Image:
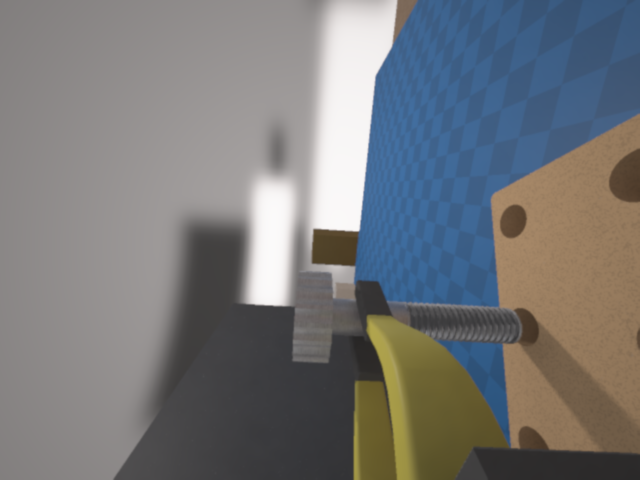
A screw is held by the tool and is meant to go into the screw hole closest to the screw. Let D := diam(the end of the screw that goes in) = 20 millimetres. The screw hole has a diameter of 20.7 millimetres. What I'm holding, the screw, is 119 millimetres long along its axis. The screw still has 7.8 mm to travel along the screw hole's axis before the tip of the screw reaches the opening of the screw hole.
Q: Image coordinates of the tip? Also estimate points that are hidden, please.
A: (509, 325)

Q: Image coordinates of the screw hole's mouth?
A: (522, 326)

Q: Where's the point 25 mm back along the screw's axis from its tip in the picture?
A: (465, 323)

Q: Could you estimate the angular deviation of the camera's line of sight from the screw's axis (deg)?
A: 52

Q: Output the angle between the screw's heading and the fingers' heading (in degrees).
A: 90

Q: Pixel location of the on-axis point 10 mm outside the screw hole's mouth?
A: (505, 325)

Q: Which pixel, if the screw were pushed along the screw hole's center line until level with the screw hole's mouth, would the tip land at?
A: (522, 326)

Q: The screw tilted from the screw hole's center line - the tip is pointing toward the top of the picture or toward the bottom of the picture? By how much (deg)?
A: 0°
